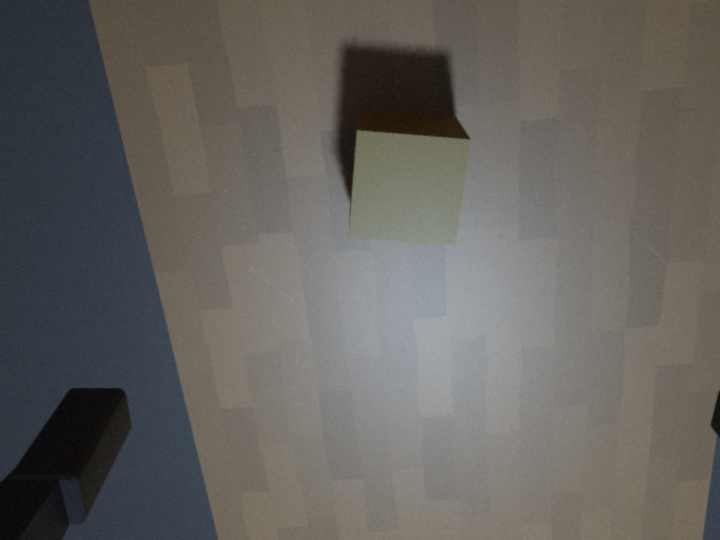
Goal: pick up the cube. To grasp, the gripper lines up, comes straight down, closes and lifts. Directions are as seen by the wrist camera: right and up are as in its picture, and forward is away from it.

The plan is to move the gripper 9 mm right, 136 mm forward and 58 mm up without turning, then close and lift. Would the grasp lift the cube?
Yes.
